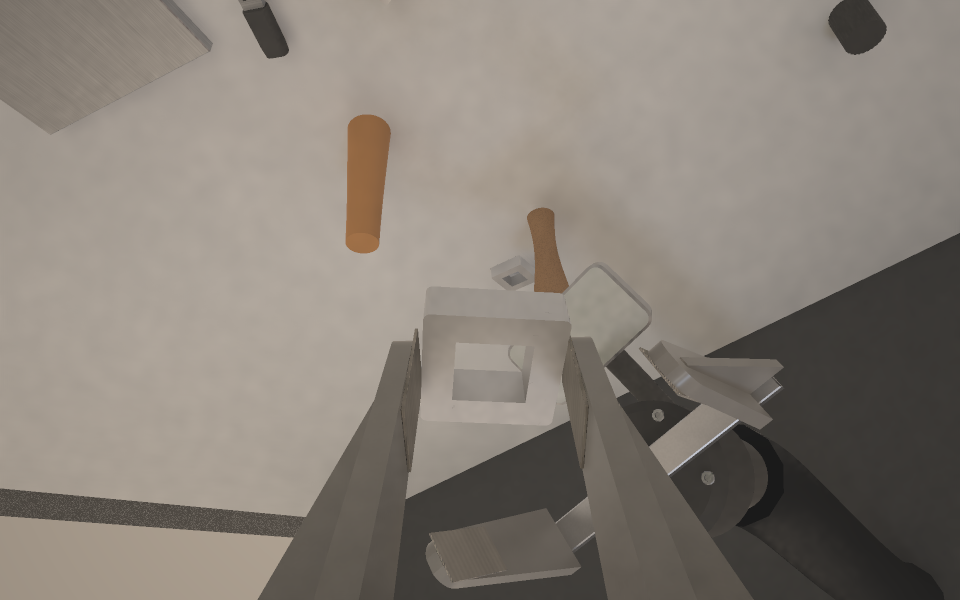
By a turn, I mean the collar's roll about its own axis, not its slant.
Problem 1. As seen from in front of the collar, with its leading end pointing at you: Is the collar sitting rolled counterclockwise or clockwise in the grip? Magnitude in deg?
6° counterclockwise
